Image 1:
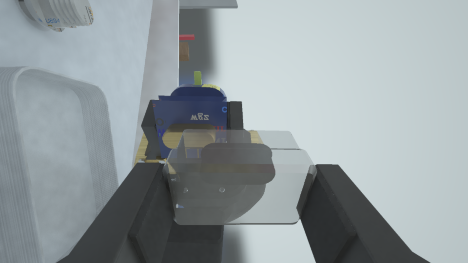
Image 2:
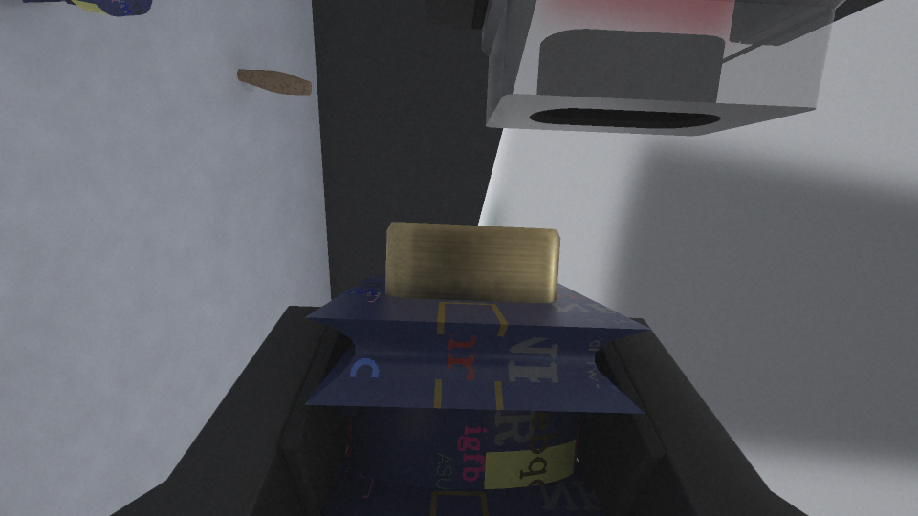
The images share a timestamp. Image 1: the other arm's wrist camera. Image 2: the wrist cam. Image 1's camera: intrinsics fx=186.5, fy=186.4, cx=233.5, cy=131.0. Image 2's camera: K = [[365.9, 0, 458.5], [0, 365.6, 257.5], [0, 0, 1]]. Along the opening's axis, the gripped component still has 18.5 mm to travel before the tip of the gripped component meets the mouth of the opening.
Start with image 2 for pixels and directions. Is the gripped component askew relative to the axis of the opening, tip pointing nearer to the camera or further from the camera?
further
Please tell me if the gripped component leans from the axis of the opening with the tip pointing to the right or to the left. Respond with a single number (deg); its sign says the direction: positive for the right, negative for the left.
-0.8
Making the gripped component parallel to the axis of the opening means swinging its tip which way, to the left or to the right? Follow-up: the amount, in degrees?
0.8° right
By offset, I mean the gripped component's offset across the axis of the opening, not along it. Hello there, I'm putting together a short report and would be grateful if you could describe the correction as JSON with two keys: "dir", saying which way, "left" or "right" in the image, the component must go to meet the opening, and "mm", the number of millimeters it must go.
{"dir": "right", "mm": 23}
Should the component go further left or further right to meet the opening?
right
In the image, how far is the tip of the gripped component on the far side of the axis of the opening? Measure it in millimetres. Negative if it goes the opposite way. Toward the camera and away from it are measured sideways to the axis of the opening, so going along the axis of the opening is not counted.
-11
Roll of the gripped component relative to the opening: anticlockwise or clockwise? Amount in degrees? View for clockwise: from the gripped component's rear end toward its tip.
0.1° clockwise
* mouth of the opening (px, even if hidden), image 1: (236, 155)
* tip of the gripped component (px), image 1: (188, 140)
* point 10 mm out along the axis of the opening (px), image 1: (235, 142)
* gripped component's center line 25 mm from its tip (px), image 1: (195, 122)
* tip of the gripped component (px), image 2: (474, 225)
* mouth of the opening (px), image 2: (621, 119)
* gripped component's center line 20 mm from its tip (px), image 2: (468, 345)
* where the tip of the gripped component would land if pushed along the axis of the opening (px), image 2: (479, 106)
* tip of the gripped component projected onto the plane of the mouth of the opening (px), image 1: (181, 164)
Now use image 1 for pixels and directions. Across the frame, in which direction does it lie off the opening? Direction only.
left
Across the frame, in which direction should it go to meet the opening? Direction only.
right
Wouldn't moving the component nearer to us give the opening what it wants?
Yes
